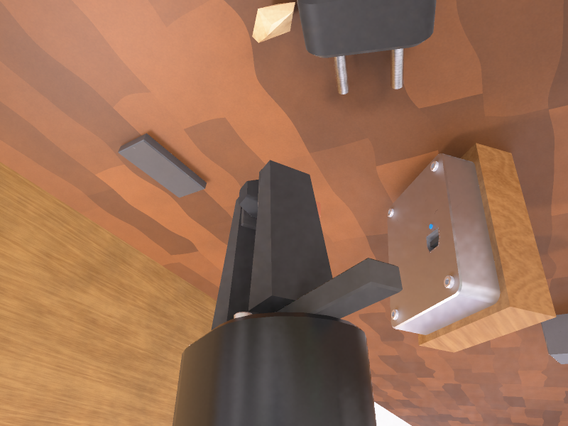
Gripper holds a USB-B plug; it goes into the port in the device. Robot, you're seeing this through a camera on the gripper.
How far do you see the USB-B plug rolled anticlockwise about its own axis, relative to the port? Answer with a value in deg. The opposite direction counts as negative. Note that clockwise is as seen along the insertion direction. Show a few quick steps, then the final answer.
Across its leading end, its midline runs from (315, 207) to (315, 223)
Matched to the port, that would run from (315, 207) to (315, 224)
So it's rolled about 2° anticlockwise
=> +2
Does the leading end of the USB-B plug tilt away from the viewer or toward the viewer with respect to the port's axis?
away
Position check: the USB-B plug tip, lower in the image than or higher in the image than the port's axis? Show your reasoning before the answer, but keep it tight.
Leading end at (315, 215), port at (432, 240)
Gap along the axis ≈ 48.2 mm
Pushed straight in, it lands at (429, 243)
Its miss has a component of 3.8 px toward the bottom of the picture
Scale that way ≈ 2.5 px/mm
Offset = 3.8 / 2.5 = 1.5 mm
=> lower
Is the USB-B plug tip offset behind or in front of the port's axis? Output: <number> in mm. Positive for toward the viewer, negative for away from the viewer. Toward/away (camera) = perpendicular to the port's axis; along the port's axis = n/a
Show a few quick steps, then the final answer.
Leading end at (315, 215), port at (432, 240)
Gap along the axis ≈ 48.2 mm
Pushed straight in, it lands at (429, 243)
Its miss has a component of 2.9 px away from the viewer
Scale that way ≈ 1.32 px/mm
Offset = 2.9 / 1.32 = 2.2 mm
=> -2.2
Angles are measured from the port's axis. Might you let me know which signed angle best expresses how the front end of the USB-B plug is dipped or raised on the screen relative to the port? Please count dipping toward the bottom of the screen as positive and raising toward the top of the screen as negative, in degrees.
+3°
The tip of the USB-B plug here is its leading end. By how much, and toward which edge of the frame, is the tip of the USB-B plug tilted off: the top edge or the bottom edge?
3° toward the bottom edge
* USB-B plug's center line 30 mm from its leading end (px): (244, 193)
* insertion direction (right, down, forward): [0.96, 0.24, 0.14]
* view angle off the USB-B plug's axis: 60°
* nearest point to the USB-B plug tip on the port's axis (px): (317, 212)
